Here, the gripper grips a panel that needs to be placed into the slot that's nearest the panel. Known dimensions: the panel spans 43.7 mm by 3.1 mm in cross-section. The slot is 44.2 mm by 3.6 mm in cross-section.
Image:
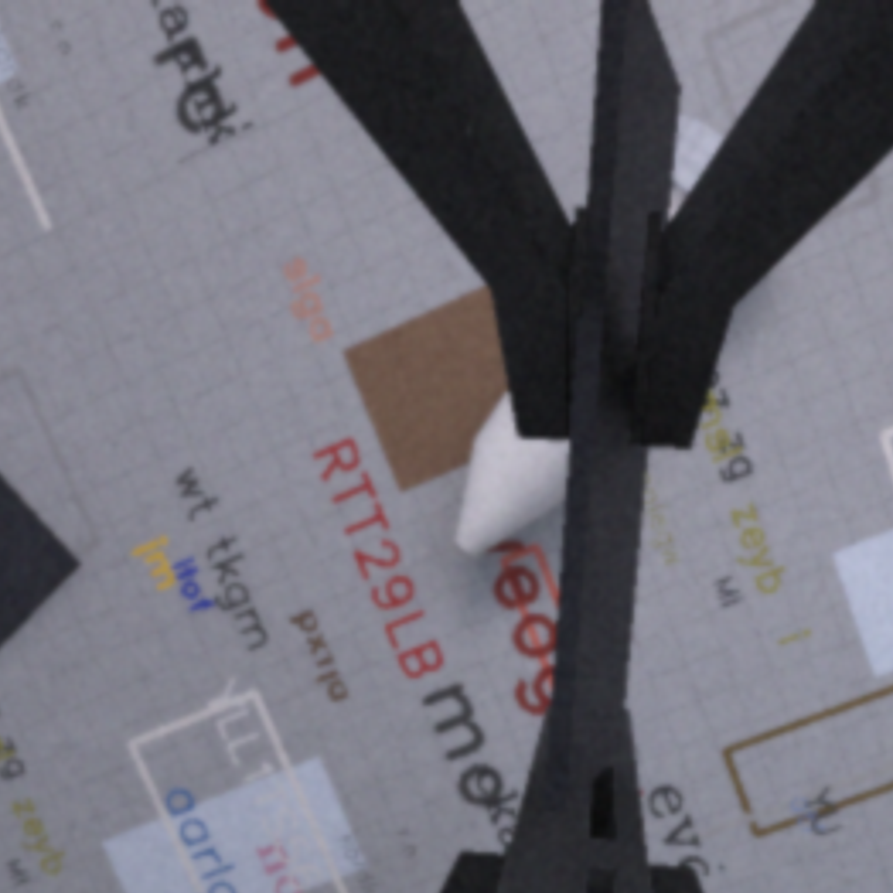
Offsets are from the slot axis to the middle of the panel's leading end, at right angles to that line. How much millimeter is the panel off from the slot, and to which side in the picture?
3 mm to the left
